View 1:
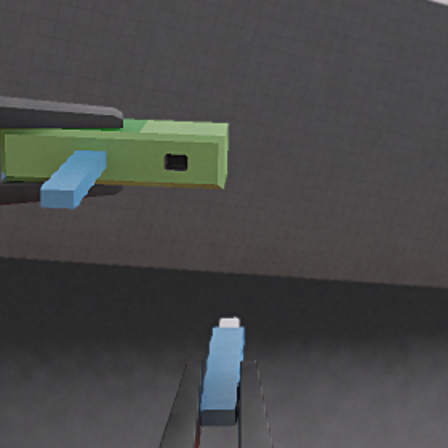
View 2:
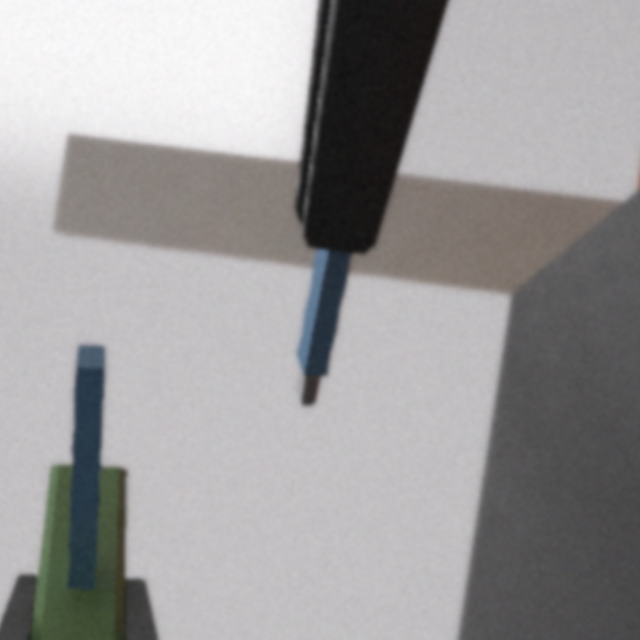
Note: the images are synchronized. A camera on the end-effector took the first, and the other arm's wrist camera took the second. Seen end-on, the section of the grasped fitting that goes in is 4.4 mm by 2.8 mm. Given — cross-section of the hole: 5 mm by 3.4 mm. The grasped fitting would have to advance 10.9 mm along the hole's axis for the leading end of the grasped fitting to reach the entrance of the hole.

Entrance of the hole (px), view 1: (175, 162)
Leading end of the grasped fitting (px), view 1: (230, 322)
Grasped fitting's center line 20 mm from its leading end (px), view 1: (224, 366)
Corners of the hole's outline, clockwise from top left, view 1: (164, 154), (187, 155), (187, 170), (164, 169)
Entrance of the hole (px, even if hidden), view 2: (87, 498)
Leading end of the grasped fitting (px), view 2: (304, 400)
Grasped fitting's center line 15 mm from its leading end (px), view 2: (322, 312)
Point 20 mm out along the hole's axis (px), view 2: (92, 379)
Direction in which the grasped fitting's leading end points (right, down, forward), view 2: [-0.13, 0.85, 0.51]
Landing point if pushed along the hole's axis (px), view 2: (296, 460)
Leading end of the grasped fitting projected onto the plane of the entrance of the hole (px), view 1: (232, 304)

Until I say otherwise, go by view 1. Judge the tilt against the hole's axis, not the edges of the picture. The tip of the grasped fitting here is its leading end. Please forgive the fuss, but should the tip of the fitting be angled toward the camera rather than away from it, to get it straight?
No

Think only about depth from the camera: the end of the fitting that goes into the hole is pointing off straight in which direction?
Toward the camera

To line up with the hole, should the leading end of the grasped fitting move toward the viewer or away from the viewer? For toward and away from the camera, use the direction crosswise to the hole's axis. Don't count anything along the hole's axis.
Toward

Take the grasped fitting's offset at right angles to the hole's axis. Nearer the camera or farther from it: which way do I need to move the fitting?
Nearer the camera.

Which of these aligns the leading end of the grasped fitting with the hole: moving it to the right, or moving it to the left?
Left

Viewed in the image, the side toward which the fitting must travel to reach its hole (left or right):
Left

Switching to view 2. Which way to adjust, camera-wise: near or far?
Near.

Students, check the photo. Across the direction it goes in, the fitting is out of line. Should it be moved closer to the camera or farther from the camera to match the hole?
Closer
